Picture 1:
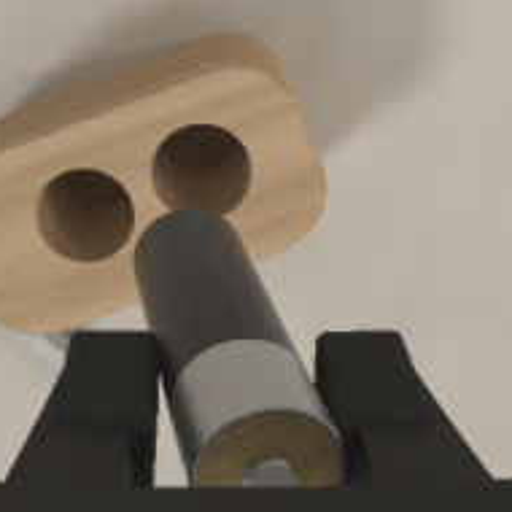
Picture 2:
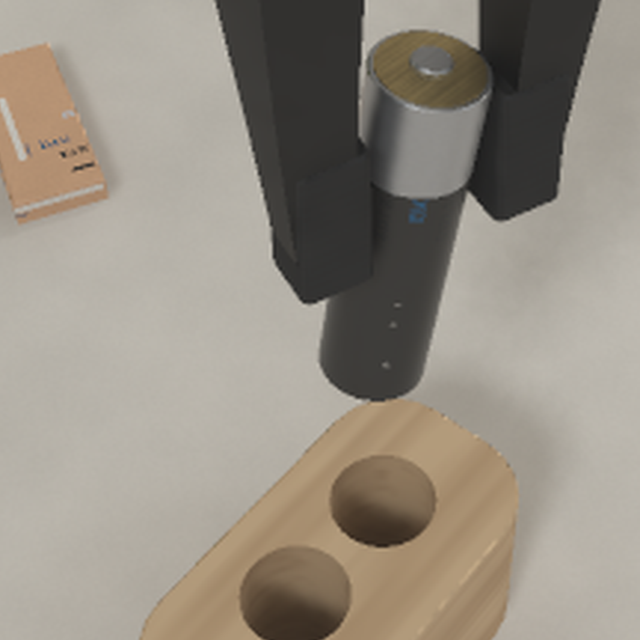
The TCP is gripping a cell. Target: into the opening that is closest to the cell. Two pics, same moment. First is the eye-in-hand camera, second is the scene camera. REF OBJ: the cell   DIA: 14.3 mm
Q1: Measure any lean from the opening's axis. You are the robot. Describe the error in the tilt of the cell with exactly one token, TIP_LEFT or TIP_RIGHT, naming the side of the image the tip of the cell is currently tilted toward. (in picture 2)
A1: TIP_LEFT
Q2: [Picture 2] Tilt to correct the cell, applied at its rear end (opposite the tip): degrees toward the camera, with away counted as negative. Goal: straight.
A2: 3°
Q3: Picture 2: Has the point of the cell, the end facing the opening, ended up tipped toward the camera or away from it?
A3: Toward the camera
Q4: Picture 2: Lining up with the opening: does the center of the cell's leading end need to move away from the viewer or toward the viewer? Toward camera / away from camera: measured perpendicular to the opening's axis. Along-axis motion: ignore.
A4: away
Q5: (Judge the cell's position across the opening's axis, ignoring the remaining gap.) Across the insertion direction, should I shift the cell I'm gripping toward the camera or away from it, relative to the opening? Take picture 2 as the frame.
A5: I should shift it away from the camera.
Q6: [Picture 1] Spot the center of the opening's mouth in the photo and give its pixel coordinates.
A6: (201, 172)
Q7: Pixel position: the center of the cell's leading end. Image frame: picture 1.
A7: (188, 258)
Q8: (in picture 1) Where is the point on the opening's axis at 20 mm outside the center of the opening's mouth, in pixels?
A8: (202, 214)
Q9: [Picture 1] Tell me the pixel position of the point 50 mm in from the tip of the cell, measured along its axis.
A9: (269, 476)
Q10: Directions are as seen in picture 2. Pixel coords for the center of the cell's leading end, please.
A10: (371, 360)
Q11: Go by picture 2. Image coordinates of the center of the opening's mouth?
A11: (382, 500)
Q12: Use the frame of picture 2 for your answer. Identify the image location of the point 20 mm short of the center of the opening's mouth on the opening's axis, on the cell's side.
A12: (382, 422)
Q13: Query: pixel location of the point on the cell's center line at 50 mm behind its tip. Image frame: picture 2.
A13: (430, 67)
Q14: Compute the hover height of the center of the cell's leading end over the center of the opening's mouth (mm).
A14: 35.9 mm
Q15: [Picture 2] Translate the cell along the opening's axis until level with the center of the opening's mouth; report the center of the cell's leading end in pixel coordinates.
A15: (373, 507)
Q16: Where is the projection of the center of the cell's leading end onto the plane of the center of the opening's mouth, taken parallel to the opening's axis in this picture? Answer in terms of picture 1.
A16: (189, 175)
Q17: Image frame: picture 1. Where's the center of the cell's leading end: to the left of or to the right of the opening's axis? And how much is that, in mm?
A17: left, 1.8 mm
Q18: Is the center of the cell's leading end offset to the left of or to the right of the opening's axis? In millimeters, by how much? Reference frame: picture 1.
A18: left, 1.8 mm
